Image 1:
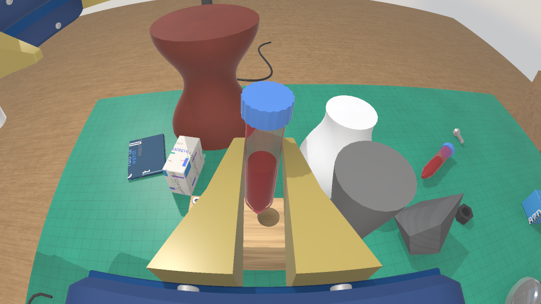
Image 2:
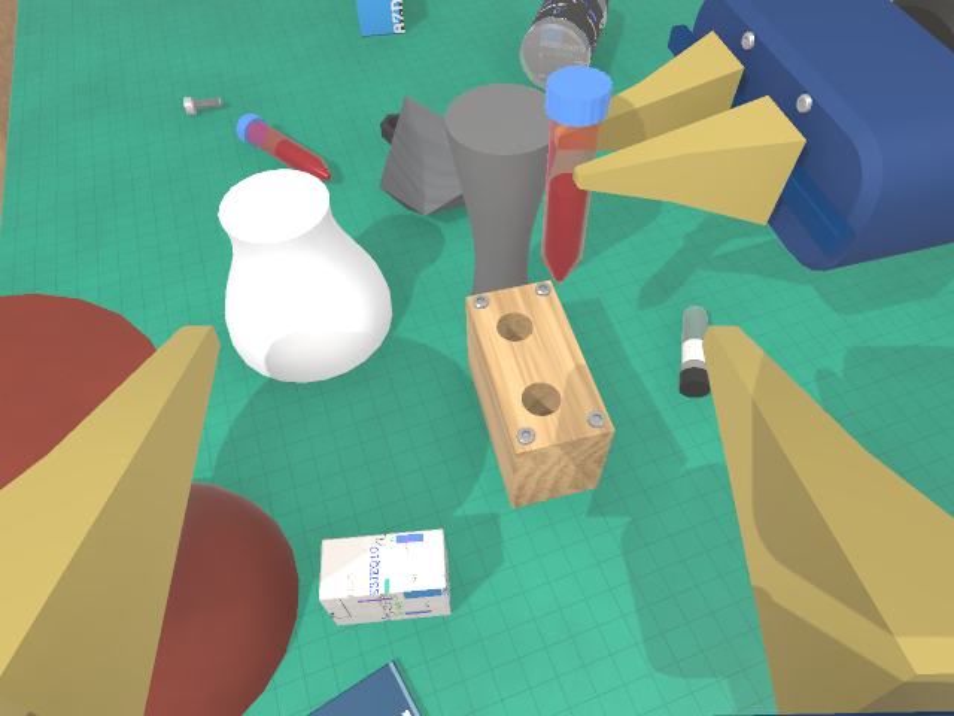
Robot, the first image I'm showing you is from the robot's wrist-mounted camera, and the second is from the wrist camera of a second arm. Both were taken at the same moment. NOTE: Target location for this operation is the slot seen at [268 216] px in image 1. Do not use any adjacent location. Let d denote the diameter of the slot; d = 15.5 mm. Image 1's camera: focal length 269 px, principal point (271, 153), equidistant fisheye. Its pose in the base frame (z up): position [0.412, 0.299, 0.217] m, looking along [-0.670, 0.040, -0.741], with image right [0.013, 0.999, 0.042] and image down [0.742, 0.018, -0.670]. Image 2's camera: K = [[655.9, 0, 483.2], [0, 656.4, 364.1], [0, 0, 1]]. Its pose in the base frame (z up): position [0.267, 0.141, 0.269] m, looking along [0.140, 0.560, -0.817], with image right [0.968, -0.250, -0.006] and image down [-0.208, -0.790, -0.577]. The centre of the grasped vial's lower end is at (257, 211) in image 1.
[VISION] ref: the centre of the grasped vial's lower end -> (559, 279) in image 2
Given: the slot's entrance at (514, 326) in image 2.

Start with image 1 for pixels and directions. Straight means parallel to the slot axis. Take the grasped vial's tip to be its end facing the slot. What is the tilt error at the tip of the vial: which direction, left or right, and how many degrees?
Left, 2.4°
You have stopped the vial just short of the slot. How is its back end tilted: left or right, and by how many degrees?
Right, 2.4°
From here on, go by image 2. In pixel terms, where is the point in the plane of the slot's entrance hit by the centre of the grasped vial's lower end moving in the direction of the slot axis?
(552, 332)
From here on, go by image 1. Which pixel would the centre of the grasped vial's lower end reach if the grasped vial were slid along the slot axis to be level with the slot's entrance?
(258, 235)
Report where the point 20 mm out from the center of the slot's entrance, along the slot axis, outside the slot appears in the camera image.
(269, 201)
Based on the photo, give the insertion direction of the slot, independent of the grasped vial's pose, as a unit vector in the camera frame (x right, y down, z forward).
[-0.04, 0.67, 0.74]
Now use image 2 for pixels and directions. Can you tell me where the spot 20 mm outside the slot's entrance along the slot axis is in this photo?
(516, 295)
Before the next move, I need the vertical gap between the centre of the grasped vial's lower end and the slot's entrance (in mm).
33
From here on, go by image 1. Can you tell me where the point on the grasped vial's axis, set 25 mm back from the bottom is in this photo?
(260, 185)
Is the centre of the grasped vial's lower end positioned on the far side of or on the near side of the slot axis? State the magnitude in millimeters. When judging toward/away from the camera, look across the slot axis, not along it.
14 mm to the near side
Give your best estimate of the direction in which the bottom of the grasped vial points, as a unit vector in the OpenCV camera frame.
[-0.08, 0.67, 0.74]
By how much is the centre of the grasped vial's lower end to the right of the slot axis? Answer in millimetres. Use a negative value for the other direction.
-7
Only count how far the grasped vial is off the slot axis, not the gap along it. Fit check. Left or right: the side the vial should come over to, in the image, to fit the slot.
Right
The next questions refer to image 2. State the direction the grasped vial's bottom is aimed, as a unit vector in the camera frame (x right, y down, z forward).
[0.02, 0.61, 0.79]
